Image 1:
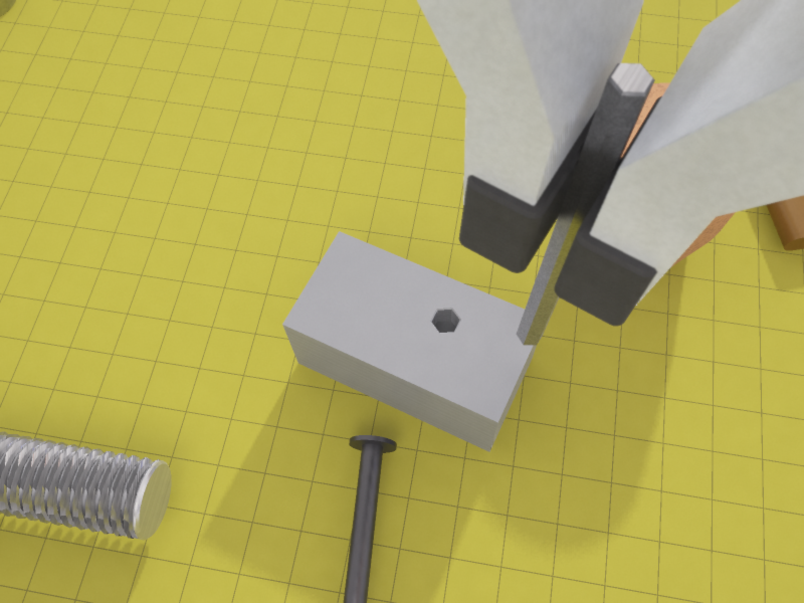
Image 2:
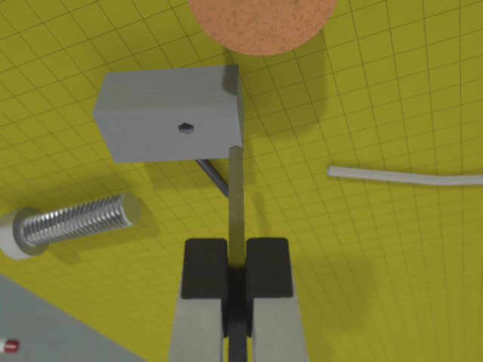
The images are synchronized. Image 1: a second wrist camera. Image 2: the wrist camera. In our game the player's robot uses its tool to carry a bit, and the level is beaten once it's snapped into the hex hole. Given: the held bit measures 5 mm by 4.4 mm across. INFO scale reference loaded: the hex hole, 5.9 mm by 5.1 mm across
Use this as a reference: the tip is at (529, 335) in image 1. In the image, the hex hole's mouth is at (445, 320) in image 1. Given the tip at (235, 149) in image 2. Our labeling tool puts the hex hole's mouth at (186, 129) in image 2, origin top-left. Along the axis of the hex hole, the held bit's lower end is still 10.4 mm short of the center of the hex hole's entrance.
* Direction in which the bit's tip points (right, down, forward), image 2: [-0.02, -0.77, 0.64]
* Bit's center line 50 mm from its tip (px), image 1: (588, 186)

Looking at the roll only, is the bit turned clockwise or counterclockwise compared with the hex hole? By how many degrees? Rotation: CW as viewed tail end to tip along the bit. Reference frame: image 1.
Clockwise, 5.4°

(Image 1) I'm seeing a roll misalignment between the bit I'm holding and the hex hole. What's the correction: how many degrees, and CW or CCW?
5.4° CCW
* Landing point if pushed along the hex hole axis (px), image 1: (523, 355)
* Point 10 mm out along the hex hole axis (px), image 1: (446, 299)
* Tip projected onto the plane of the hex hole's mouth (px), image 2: (236, 127)
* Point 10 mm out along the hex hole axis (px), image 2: (183, 150)

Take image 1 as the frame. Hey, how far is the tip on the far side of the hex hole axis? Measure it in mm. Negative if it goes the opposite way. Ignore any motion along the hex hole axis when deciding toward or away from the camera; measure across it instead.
-5

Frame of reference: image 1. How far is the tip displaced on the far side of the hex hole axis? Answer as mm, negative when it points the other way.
-5
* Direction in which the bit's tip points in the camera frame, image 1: [-0.01, 0.42, 0.91]

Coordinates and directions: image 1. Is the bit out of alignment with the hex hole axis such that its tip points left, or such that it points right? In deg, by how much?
Left, 2.0°

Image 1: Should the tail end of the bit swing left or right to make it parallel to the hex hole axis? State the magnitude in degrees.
Left, 2.0°
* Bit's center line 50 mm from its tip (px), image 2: (237, 295)

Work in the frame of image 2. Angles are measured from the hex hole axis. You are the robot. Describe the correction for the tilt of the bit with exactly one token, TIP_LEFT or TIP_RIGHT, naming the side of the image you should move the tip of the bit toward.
TIP_RIGHT

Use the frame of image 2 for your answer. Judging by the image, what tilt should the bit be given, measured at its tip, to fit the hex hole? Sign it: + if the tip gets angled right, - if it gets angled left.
2.0°

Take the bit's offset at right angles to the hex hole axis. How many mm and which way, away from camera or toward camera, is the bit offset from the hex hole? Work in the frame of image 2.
3 mm toward the camera.

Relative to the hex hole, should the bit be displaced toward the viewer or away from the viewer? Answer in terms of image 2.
Away from the viewer

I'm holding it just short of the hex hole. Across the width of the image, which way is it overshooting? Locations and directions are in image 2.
To the right.

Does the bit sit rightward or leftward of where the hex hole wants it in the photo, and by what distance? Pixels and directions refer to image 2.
Rightward, 17 mm
